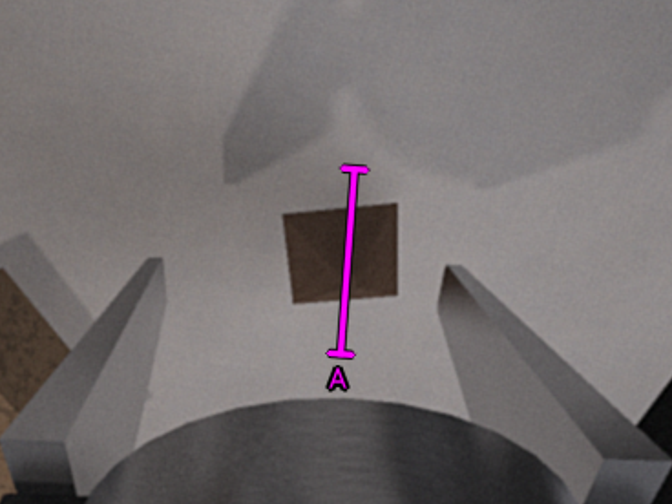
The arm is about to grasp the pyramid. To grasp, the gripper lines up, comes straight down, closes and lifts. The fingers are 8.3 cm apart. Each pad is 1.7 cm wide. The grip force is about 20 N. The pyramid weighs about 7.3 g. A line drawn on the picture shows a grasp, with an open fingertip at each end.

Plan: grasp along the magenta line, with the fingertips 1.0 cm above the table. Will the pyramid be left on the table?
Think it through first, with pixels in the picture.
Open fingertips: [354, 169] and [340, 354]
Way in: clear.
The fingers overlap it by 0.7 cm from their tips.
They meet a corner or a slope.
That's too steep for friction to hold.
Answer: Yes
